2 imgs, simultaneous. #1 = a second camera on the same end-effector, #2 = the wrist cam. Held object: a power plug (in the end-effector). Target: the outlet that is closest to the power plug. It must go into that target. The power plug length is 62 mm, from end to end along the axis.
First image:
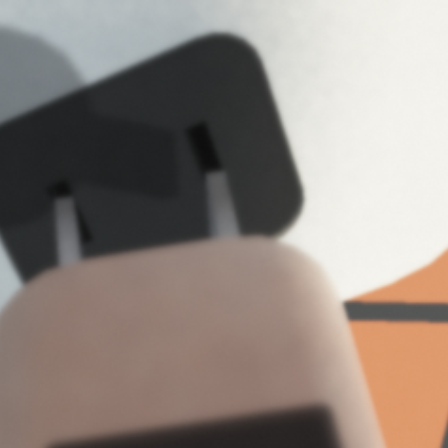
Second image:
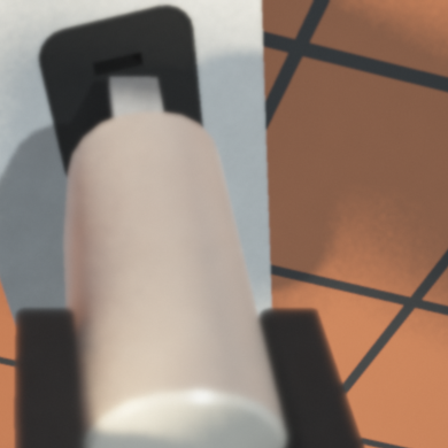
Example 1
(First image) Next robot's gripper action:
Roll the power plug 14° counterclockwise, as seen from its rear end. Then slide it straight in.
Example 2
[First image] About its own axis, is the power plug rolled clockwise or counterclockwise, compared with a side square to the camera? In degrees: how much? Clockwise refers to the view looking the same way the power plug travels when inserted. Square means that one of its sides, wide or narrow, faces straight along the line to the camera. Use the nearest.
Clockwise, 2°
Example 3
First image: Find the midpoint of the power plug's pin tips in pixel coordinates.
x=142, y=216
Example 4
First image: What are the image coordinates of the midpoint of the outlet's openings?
x=137, y=186
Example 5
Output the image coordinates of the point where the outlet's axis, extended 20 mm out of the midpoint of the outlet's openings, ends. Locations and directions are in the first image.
x=158, y=322
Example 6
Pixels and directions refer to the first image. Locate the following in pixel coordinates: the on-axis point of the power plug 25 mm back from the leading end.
x=169, y=397
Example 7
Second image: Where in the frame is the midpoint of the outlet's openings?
x=124, y=104
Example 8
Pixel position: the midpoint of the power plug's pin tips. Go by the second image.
x=127, y=122
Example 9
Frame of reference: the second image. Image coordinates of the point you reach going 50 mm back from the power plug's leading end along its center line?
x=161, y=392
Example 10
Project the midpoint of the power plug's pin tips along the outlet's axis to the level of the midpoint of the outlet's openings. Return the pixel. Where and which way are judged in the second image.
x=124, y=104
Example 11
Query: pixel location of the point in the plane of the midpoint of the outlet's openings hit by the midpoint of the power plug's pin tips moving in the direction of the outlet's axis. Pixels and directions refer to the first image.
x=137, y=186
